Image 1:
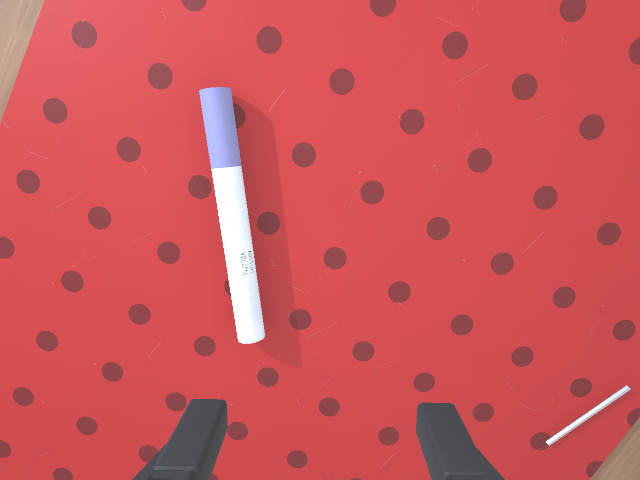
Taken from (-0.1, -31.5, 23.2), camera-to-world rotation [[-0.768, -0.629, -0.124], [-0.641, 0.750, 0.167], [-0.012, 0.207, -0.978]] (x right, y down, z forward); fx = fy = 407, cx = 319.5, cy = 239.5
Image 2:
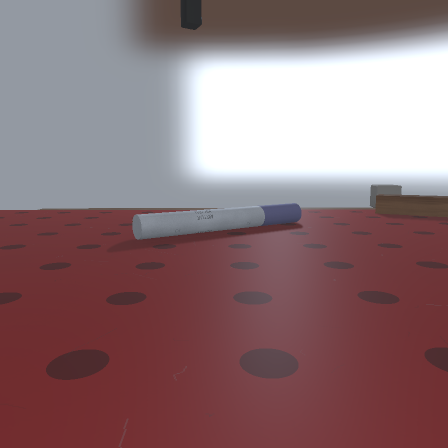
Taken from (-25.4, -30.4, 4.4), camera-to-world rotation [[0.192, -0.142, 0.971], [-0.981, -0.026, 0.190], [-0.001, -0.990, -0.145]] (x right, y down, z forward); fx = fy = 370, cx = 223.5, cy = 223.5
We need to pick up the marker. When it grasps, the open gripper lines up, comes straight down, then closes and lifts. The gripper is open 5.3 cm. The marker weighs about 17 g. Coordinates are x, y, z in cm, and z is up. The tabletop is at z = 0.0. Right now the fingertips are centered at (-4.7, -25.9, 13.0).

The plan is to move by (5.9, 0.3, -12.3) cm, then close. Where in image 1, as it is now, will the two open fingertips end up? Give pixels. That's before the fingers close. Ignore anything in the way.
(192, 220) and (287, 221)

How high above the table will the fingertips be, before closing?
0.8 cm

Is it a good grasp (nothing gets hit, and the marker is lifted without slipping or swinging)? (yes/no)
yes

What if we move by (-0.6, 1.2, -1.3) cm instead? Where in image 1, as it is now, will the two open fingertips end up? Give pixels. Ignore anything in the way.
(229, 426) and (395, 428)
